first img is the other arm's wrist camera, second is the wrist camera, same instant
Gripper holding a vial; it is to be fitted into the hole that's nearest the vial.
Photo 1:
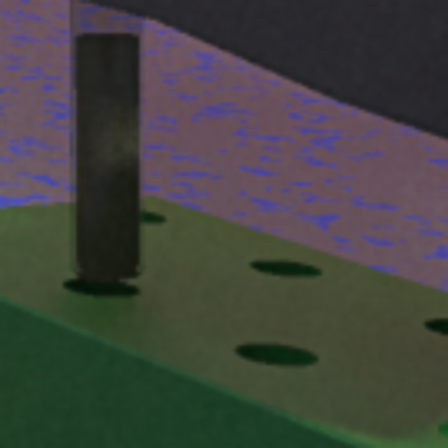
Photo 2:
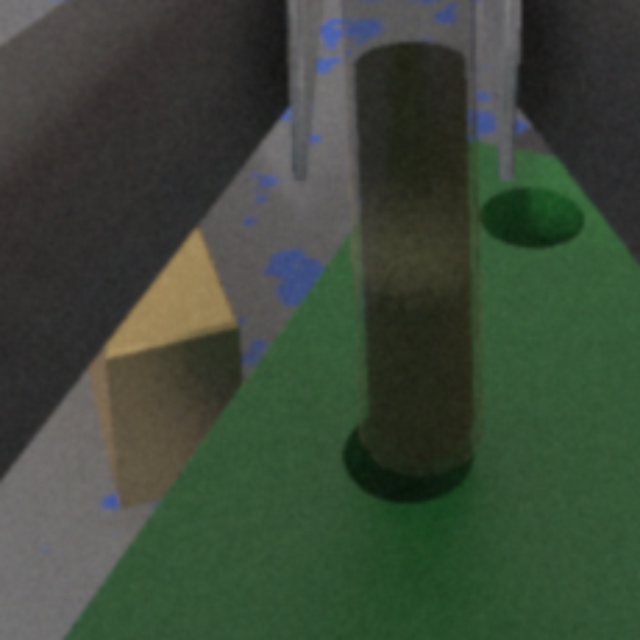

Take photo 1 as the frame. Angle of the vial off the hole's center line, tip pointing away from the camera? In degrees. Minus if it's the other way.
-2

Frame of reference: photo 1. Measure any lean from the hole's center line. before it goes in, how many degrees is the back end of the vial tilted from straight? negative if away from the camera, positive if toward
-2°

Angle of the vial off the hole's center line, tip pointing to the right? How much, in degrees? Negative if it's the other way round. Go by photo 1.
6

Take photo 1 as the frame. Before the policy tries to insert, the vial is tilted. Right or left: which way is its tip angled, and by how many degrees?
Right, 6 degrees

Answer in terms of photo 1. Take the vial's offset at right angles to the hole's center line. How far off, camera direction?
1.0 mm too far from the camera.

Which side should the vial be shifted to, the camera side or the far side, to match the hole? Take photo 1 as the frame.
The camera side, 1.0 mm.
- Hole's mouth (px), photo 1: [101, 287]
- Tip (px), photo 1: [108, 274]
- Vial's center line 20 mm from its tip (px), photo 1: [107, 140]
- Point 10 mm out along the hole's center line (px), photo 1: [108, 221]
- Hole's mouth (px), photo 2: [408, 453]
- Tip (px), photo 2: [422, 438]
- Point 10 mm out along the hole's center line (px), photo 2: [406, 360]
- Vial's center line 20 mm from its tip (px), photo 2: [415, 232]
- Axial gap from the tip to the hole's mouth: 1.8 mm
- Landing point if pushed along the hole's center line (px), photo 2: [422, 454]
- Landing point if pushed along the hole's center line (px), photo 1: [106, 286]
